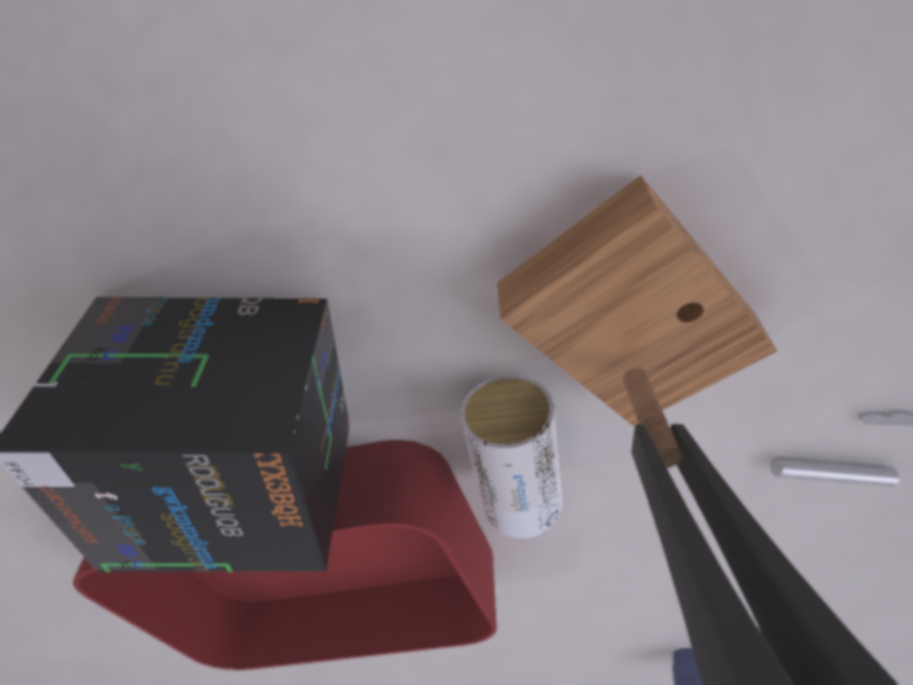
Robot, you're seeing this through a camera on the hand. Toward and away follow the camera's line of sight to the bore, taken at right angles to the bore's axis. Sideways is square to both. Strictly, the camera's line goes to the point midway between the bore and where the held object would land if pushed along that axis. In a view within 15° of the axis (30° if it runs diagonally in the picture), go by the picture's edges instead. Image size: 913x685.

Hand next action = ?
Swing the grasped peg's tail end 3° left and 11° away from the camera, pivoting on its tip. Shift the grasped peg 22 mm right and 13 mm towards the camera. Then slide it straight in.
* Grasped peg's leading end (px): (635, 377)
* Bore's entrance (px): (690, 312)
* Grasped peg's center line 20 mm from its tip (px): (651, 418)
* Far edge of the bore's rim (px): (692, 321)
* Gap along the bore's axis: 6 mm
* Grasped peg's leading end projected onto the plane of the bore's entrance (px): (630, 364)
